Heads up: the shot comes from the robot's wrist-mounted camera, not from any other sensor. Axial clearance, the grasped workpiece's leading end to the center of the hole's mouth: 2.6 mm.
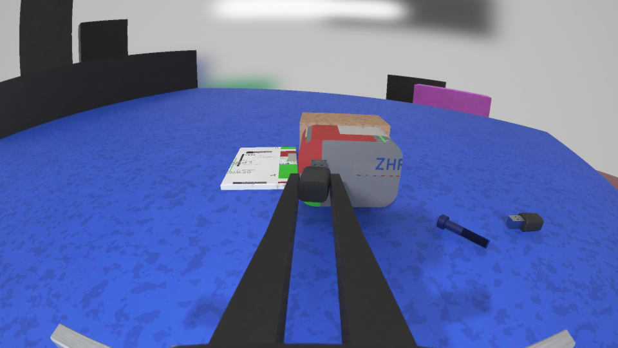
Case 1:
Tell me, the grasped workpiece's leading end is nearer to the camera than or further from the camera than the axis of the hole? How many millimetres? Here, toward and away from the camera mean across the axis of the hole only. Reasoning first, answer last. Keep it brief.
Tip at x=318, y=168, hole at x=318, y=166
Gap along the axis ≈ 2.6 mm
Pushed straight in, it lands at x=318, y=166
Its miss has a component of 0.0 px further from the camera
Scale that way ≈ 1.7 px/mm
Offset = 0.0 / 1.7 = 0.0 mm
Final answer: 0.0 mm
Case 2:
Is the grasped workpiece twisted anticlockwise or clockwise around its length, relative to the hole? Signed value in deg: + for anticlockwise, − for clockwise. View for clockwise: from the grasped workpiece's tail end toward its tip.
1
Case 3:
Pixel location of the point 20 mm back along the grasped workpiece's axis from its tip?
x=315, y=182
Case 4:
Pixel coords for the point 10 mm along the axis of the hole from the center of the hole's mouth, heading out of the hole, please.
x=318, y=173
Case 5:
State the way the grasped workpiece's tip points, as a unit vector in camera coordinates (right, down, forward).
[0.12, -0.36, 0.93]
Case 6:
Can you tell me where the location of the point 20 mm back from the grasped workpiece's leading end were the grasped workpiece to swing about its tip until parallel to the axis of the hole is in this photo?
x=319, y=183
